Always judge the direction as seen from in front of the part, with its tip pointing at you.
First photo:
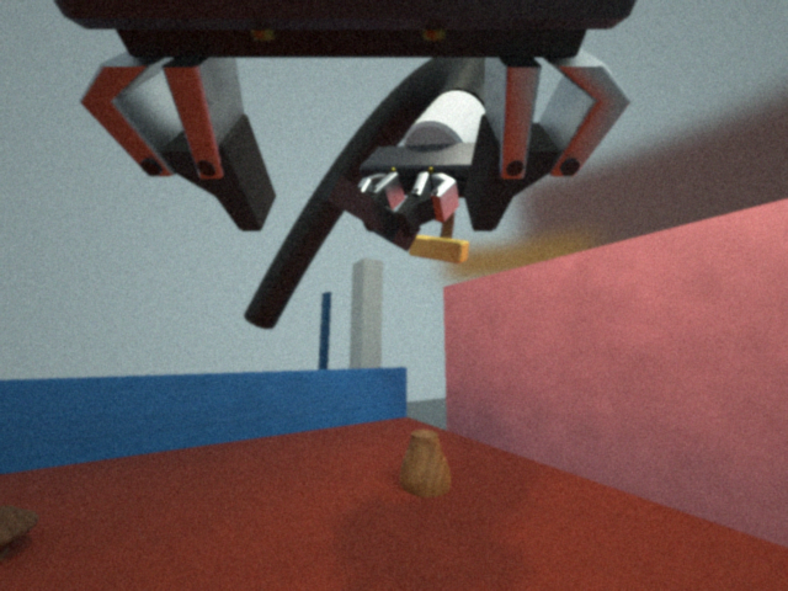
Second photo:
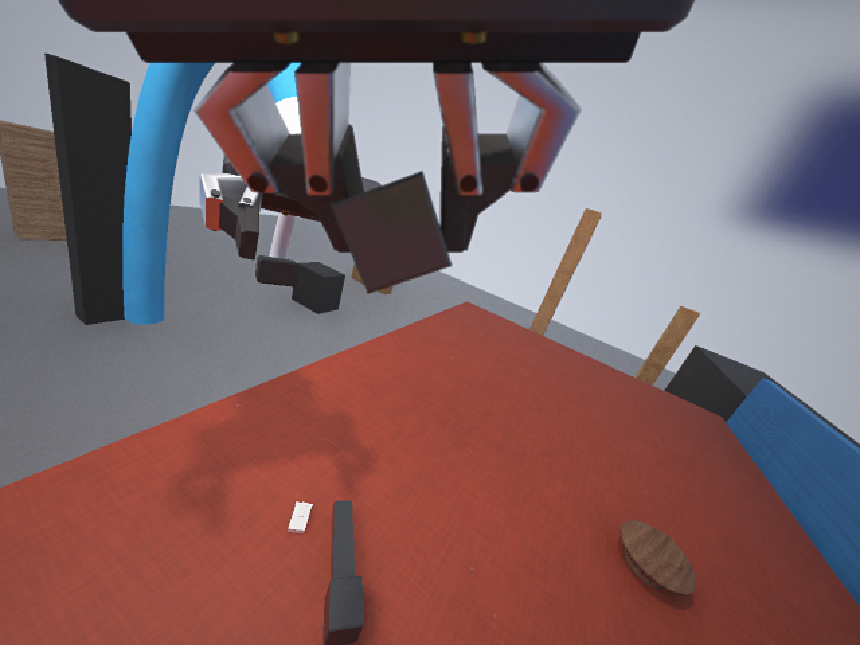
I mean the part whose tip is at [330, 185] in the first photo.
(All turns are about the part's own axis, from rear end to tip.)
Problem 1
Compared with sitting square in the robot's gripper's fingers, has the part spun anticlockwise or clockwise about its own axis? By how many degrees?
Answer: 18.5° clockwise
